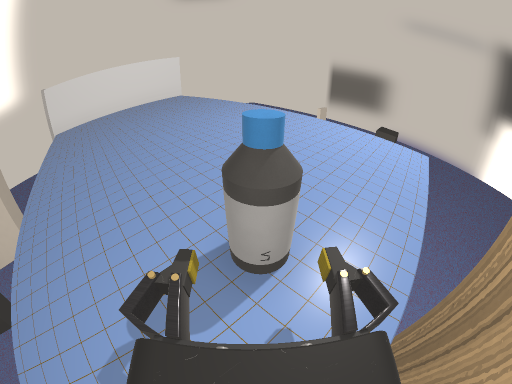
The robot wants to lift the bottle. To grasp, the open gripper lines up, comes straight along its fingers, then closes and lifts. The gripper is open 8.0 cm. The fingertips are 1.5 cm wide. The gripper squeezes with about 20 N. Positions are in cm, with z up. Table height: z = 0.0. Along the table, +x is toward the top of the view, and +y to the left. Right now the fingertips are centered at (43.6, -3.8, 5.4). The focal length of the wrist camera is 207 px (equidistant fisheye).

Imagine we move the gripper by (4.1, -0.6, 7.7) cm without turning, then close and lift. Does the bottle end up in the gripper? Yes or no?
No

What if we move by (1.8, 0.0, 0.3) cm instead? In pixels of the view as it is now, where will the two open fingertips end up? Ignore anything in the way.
(201, 234) and (315, 233)

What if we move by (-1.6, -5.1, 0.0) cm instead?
(278, 279) and (391, 265)

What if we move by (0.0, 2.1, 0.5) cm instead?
(166, 249) and (289, 251)

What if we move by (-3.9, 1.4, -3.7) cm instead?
(180, 328) and (297, 330)

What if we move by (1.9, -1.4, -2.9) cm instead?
(225, 260) and (323, 257)

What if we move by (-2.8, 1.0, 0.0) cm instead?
(172, 292) and (312, 293)
